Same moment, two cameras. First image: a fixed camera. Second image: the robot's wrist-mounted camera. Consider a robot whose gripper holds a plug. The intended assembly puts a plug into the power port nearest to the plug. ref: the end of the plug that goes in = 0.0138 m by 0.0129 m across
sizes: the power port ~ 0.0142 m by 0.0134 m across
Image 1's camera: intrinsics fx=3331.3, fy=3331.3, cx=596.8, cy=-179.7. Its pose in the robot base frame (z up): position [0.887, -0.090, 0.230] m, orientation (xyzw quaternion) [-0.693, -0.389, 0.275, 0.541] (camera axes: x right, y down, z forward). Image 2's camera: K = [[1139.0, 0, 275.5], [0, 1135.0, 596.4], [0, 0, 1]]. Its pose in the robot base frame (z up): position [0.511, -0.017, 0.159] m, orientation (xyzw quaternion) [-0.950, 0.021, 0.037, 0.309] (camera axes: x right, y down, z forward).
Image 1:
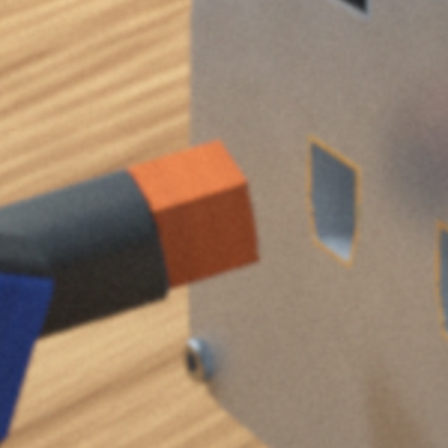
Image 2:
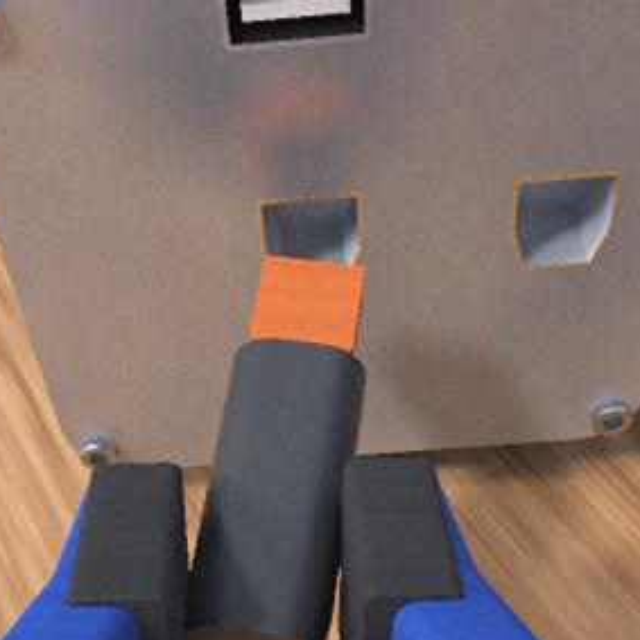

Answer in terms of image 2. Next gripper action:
Tilt the plug's rear end 11 degrees right and 12 degrees towards the camera, pivoting on its leading end. Roll it 5 degrees counterclockwise, as seen from its rear end. Shift the plug 2.5 mm away from the camera. Then slide it straight in.

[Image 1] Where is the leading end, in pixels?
[242, 203]

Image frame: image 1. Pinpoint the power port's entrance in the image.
[333, 203]

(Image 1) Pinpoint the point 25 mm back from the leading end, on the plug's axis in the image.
[64, 259]

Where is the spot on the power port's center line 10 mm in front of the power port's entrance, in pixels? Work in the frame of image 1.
[268, 215]

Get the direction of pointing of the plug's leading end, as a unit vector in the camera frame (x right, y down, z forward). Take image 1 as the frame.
[0.91, -0.26, 0.31]

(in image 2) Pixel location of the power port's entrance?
[311, 243]

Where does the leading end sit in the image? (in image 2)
[314, 293]

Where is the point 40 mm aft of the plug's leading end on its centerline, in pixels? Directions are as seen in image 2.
[268, 561]

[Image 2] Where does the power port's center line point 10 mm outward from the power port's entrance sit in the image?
[314, 289]

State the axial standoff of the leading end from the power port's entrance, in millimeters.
14.1 mm

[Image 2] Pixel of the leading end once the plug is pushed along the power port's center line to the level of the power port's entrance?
[310, 228]

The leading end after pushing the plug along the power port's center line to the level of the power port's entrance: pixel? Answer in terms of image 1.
[333, 186]
